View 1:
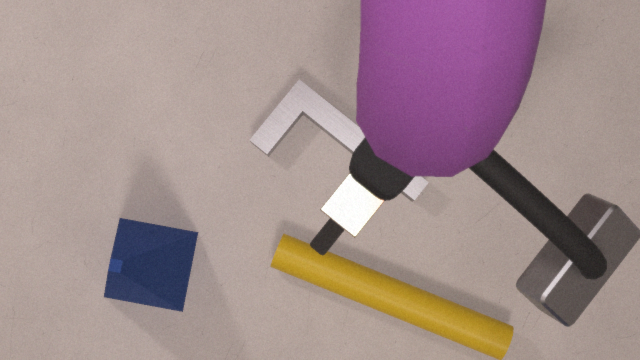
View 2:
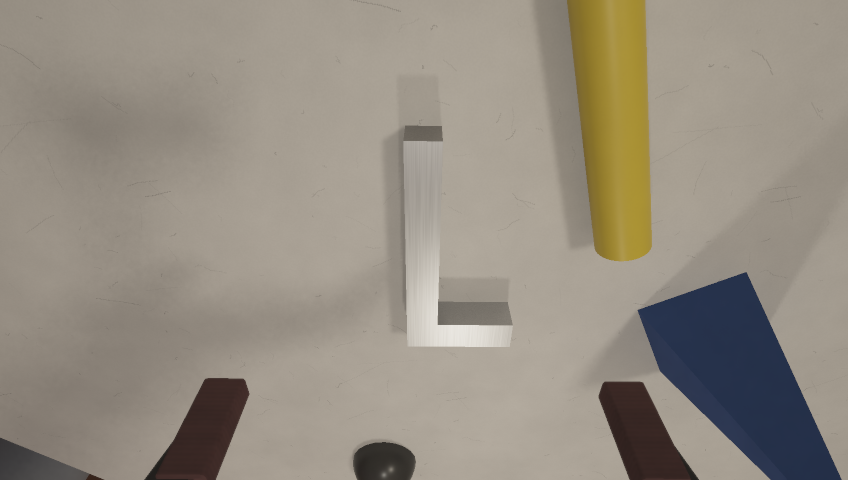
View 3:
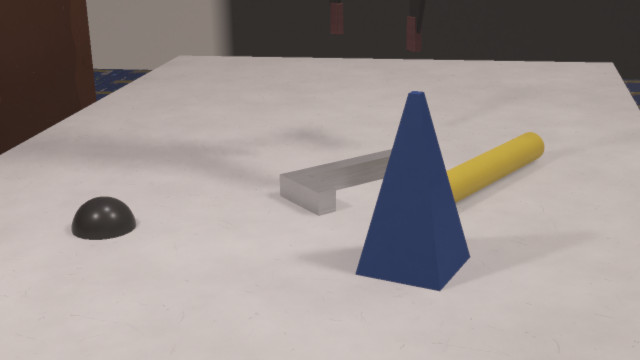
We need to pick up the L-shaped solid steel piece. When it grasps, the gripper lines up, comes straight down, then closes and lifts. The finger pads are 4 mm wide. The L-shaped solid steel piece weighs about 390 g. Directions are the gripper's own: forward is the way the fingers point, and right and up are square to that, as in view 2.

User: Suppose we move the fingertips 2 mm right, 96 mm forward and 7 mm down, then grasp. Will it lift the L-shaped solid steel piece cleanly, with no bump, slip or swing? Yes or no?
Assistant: No

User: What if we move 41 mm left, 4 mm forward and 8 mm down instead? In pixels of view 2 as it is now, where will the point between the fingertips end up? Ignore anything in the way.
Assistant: (278, 393)

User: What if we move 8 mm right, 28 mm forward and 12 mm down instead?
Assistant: (449, 343)
